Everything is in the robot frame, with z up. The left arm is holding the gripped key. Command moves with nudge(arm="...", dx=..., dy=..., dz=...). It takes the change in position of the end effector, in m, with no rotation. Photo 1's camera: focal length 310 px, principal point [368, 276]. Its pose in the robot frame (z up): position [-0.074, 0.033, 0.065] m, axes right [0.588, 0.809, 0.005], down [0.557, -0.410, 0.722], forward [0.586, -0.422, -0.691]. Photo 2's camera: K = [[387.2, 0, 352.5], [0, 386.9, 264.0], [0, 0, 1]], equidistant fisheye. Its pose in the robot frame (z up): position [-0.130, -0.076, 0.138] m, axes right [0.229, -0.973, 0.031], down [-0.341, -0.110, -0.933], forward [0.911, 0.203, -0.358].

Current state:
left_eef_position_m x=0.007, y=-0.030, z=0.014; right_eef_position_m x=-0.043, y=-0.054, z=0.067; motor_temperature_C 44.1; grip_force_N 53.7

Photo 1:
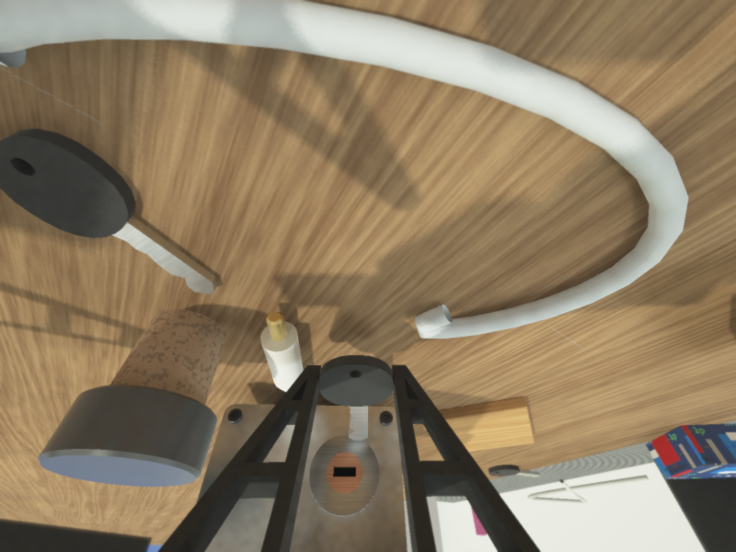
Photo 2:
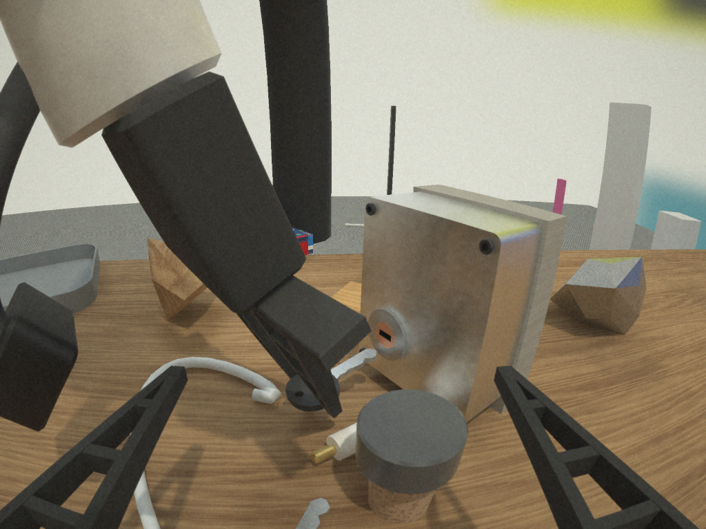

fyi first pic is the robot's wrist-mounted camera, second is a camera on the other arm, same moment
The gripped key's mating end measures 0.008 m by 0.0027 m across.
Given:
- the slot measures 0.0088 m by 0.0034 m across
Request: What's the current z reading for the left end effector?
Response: 0.014
